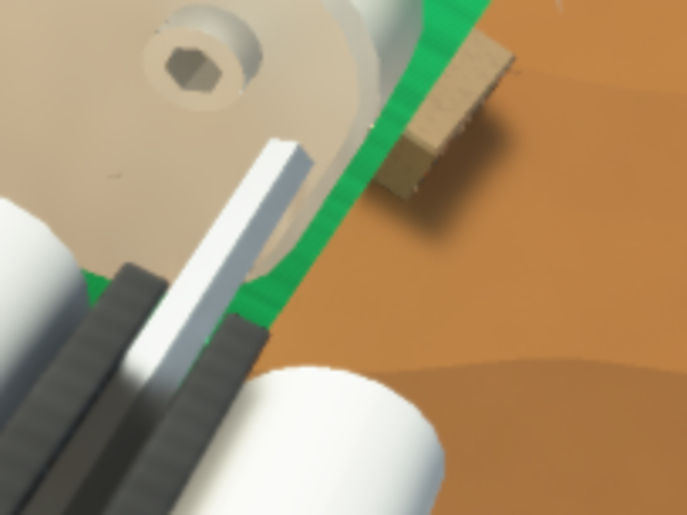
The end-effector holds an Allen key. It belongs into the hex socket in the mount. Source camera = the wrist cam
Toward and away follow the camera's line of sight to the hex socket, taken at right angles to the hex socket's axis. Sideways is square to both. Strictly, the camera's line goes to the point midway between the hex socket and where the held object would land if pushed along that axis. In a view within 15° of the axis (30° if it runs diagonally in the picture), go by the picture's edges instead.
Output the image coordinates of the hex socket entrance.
(193, 70)

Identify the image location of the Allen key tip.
(288, 158)

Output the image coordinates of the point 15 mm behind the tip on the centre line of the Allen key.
(179, 329)

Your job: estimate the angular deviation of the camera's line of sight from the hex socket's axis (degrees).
40°

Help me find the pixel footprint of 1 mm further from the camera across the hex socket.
12.7

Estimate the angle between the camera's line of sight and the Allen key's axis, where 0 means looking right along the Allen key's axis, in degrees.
43°

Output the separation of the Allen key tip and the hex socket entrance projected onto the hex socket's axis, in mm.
6.7 mm

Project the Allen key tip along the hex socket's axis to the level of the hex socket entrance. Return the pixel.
(326, 99)

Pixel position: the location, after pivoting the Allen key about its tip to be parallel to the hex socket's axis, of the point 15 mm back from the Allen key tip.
(182, 322)

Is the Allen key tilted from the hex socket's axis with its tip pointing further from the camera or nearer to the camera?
Nearer

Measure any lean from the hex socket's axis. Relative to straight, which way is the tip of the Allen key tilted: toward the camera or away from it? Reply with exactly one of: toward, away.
toward

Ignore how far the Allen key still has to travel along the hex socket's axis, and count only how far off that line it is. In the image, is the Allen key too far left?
No
